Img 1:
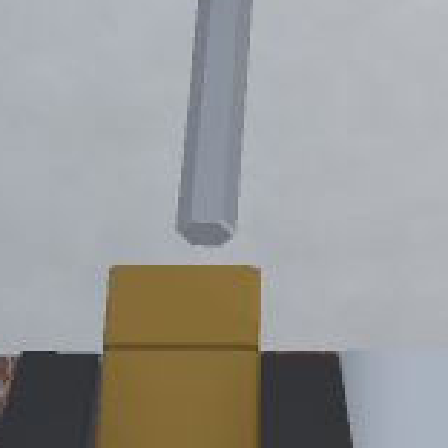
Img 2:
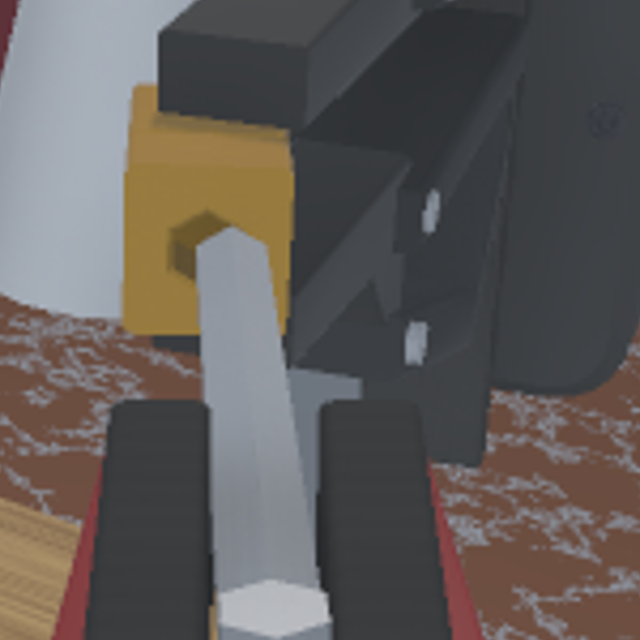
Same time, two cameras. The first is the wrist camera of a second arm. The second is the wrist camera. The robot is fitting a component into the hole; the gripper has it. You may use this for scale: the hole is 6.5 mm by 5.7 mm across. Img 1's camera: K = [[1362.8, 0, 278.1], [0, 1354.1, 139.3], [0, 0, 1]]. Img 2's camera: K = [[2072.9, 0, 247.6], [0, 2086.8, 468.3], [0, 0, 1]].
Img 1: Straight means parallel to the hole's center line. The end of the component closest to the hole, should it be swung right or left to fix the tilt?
It should be swung right.
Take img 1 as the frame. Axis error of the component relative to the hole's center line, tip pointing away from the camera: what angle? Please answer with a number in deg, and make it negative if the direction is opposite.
1
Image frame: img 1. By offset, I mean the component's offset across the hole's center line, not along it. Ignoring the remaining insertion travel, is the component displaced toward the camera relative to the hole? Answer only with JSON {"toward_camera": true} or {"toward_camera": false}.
{"toward_camera": true}
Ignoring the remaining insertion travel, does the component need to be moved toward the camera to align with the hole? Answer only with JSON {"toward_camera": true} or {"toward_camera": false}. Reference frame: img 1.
{"toward_camera": false}
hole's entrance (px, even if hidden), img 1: (187, 300)
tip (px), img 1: (205, 234)
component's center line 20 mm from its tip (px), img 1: (218, 82)
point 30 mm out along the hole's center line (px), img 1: (197, 71)
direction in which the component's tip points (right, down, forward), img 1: [-0.04, 0.81, -0.58]
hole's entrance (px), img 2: (206, 252)
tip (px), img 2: (231, 263)
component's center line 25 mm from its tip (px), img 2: (243, 379)
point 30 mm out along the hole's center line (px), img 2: (210, 403)
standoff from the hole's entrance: 6.8 mm
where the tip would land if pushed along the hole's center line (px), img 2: (229, 233)
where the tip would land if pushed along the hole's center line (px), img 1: (203, 291)
